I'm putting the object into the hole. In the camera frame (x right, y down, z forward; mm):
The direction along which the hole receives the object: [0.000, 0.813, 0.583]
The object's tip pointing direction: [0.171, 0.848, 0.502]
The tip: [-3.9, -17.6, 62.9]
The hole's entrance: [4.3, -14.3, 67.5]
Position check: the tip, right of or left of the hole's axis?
left

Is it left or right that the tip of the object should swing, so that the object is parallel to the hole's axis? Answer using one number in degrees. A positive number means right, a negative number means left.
-10

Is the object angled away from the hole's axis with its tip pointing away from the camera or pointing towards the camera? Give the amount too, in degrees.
5° towards

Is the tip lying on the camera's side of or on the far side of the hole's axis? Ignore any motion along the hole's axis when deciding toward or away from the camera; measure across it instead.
camera's side
